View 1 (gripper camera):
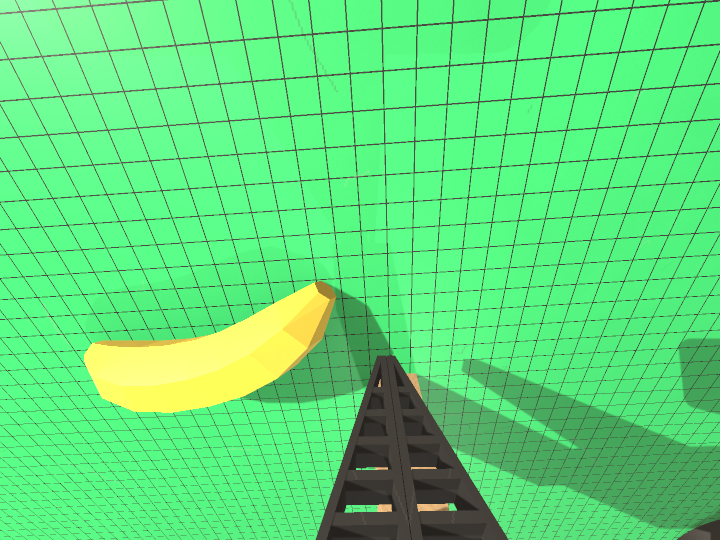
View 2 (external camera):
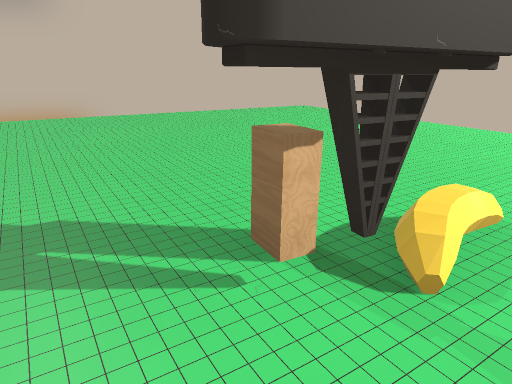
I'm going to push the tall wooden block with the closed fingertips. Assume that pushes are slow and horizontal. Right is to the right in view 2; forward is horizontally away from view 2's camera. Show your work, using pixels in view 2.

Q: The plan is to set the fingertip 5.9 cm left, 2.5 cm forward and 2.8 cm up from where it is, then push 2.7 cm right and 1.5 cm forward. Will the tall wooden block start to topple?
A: Center of mass: [283, 190]
Path: [232, 155] to [285, 149]
The push is 5.6 cm up, and the edge of the base is 1.2 cm past the center of mass.
Tipping takes table friction over about 0.2, and most tables have more.
Answer: Yes.
